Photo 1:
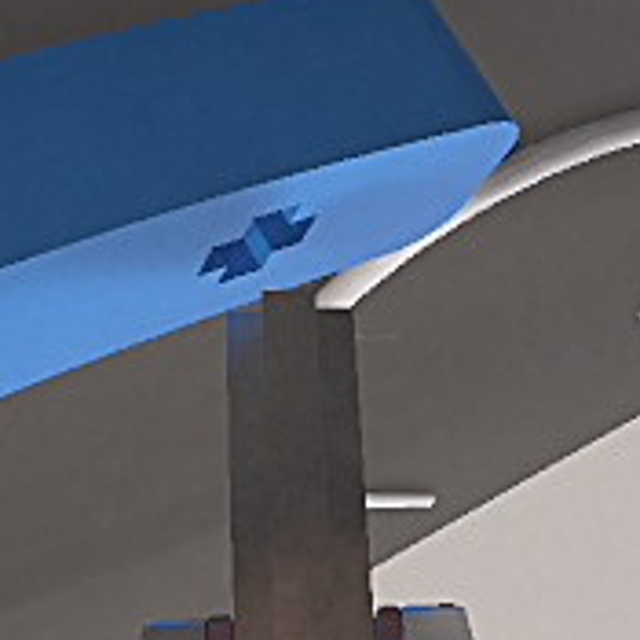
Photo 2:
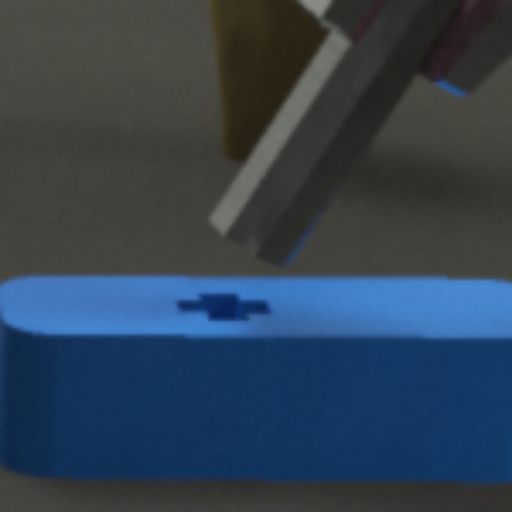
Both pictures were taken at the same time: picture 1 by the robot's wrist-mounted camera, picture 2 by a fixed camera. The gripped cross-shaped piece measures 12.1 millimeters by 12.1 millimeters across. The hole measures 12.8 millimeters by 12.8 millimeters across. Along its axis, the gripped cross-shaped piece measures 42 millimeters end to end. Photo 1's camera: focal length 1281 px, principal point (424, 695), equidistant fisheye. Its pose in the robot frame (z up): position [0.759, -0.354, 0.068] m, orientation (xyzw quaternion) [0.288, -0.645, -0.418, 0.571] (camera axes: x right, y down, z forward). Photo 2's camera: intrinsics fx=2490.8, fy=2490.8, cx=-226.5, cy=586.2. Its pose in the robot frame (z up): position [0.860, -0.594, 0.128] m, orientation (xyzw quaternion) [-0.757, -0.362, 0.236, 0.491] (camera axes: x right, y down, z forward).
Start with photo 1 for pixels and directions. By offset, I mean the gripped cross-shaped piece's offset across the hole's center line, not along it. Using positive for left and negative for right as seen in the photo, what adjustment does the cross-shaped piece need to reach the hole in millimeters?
-1.1 mm
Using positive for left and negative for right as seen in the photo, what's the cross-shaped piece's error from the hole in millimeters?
+1.1 mm
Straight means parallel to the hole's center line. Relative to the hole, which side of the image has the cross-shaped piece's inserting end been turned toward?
Right
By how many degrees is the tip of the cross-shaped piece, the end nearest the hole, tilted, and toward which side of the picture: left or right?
23.2° to the right
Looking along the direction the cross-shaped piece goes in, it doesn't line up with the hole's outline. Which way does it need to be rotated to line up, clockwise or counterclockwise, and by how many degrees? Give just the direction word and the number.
clockwise 20.2
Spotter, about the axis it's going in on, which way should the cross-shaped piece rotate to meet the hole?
Clockwise
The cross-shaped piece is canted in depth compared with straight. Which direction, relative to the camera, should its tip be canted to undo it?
Toward the camera
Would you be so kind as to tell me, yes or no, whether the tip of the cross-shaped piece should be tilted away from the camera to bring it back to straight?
No
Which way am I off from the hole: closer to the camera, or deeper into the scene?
Closer to the camera.
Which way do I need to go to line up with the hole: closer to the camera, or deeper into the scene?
Deeper into the scene.
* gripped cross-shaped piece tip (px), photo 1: (290, 322)
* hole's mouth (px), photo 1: (257, 245)
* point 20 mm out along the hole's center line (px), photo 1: (354, 410)
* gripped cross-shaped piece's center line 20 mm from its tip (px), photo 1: (298, 512)
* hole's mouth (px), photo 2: (223, 307)
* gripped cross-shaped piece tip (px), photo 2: (249, 242)
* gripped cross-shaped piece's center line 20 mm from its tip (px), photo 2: (331, 118)
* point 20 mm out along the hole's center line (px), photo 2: (233, 167)
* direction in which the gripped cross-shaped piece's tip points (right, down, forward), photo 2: [-0.48, 0.78, 0.40]
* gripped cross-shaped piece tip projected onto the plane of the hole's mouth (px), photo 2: (244, 311)
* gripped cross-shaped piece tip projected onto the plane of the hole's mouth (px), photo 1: (242, 241)
